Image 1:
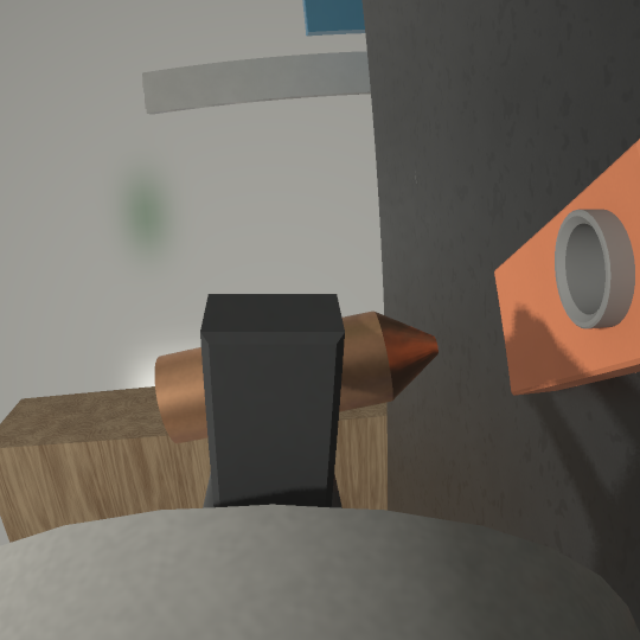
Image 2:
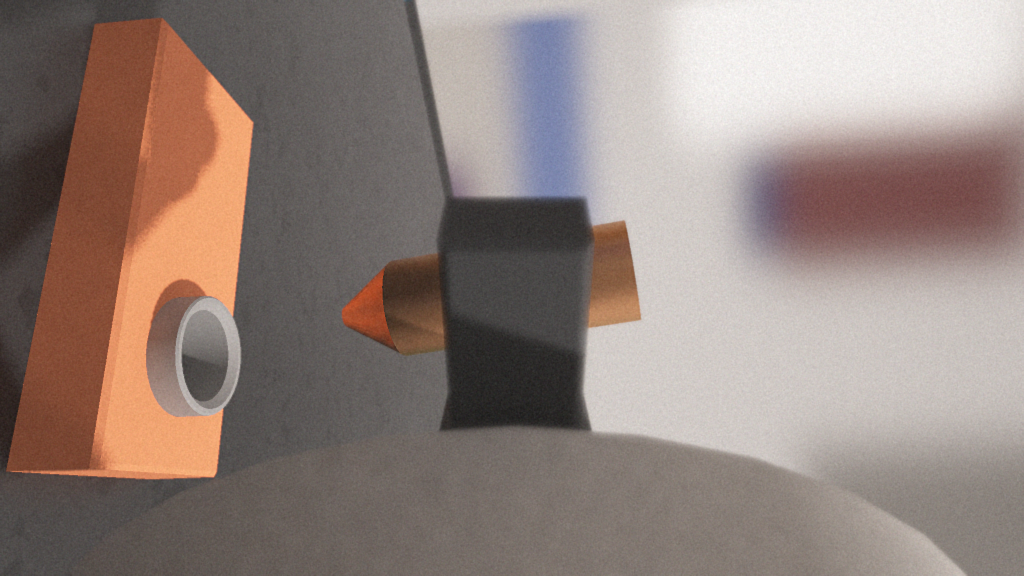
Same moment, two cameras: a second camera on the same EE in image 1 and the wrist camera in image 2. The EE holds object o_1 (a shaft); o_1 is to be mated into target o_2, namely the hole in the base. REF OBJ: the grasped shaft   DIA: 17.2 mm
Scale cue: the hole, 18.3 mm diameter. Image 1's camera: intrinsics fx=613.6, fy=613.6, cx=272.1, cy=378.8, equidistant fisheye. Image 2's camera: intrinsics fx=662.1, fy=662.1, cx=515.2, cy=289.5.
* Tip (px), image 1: (435, 345)
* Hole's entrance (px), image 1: (579, 269)
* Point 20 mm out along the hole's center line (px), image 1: (487, 274)
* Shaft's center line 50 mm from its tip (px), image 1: (177, 398)
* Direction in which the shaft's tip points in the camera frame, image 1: [0.98, -0.20, -0.09]
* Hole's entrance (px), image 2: (212, 355)
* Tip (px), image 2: (346, 317)
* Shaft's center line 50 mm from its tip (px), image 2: (623, 271)
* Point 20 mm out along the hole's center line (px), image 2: (309, 350)
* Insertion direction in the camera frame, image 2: [-1.00, 0.06, 0.08]
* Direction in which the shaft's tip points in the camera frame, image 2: [-0.98, 0.16, 0.15]
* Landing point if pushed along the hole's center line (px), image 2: (178, 326)
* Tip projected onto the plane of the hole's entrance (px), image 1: (583, 332)

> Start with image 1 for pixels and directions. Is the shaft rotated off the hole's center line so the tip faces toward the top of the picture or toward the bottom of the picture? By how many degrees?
Up, 7°

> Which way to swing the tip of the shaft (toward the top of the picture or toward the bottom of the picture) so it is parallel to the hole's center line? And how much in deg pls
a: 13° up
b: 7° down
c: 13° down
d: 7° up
b

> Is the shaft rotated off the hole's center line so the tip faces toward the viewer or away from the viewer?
Toward

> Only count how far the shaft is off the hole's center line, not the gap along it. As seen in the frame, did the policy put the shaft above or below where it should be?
Below

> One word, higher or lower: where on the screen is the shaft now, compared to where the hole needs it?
lower

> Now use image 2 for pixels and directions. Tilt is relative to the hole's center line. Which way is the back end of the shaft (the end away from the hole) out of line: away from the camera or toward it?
Toward it

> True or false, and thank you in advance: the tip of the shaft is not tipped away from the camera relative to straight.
False

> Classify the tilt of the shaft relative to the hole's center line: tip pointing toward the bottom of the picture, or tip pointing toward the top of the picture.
Down

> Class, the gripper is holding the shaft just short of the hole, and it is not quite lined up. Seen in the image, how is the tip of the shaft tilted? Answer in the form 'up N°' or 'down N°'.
down 6°
